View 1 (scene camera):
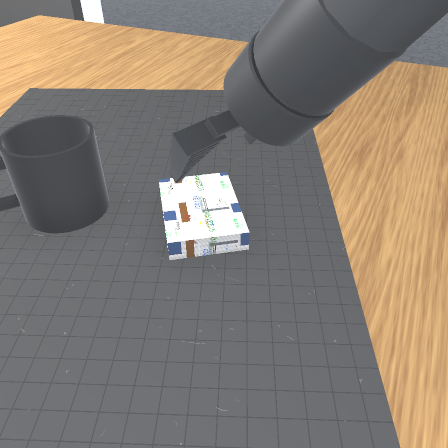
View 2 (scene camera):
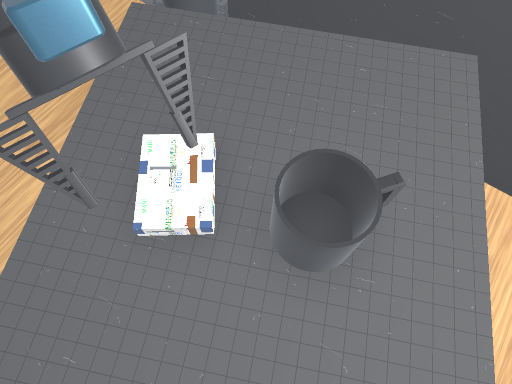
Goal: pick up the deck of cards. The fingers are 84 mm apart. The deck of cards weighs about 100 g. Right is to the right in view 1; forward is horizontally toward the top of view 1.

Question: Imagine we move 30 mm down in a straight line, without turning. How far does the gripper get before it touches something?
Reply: All the way
